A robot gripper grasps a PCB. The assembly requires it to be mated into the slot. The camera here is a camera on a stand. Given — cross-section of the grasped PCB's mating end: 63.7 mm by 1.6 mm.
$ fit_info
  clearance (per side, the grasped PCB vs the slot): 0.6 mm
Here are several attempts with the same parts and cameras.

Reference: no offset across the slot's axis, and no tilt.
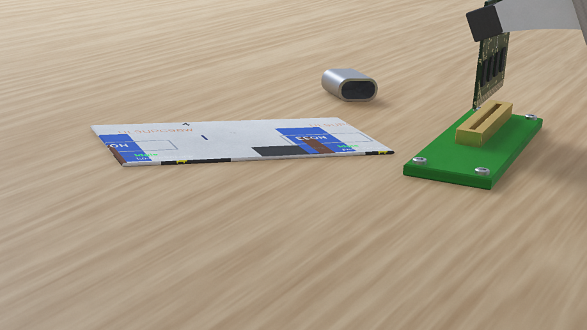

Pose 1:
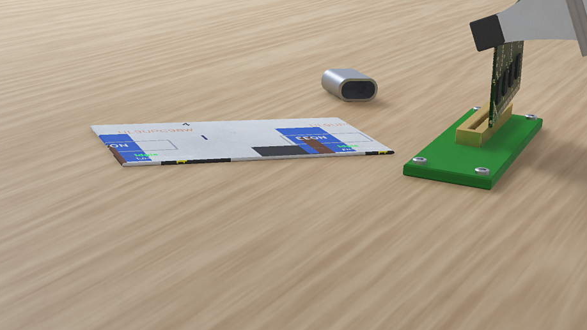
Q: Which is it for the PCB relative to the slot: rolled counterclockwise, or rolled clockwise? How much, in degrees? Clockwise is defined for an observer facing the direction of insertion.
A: Clockwise, 0.5°

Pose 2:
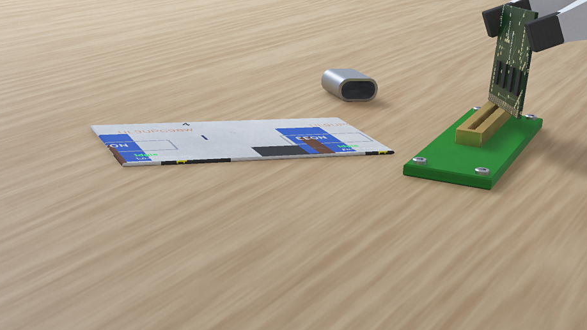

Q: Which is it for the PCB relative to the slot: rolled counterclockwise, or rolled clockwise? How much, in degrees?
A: Counterclockwise, 24.0°

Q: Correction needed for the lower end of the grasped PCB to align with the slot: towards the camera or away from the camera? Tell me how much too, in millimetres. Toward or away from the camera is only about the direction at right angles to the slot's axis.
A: Towards, 5.7 mm

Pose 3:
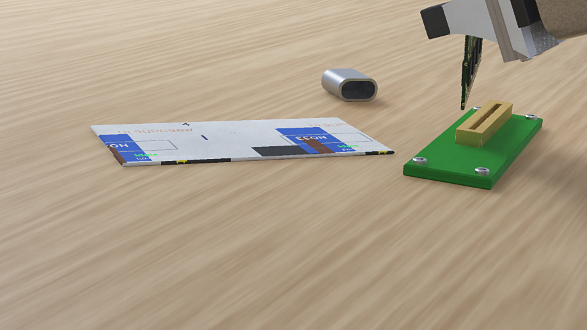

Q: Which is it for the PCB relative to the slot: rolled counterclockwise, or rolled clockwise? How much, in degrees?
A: Counterclockwise, 6.5°

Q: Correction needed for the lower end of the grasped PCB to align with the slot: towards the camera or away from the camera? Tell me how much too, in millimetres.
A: Away, 3.1 mm
